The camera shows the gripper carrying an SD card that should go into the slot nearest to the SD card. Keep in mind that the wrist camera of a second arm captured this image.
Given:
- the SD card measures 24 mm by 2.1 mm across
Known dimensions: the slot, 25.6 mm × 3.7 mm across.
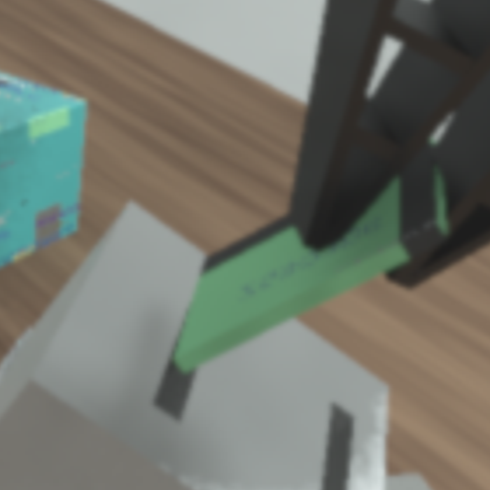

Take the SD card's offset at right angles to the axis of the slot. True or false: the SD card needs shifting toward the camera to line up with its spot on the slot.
False

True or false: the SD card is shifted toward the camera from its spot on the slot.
True

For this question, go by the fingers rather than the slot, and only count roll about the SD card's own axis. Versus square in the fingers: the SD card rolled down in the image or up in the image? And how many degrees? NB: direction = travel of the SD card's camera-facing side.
up, 24°

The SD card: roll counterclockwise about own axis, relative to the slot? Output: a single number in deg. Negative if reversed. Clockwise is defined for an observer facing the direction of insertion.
2

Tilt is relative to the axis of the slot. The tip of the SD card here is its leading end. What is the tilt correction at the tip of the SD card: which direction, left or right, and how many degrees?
Right, 21°

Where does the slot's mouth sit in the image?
[185, 357]

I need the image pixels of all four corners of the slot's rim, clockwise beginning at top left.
[190, 300], [214, 317], [180, 423], [152, 403]

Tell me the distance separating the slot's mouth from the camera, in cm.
15.2 cm

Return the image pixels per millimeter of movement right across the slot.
8.5

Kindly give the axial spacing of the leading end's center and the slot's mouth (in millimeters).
6.0 mm

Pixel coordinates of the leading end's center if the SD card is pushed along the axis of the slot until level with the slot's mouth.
[164, 347]
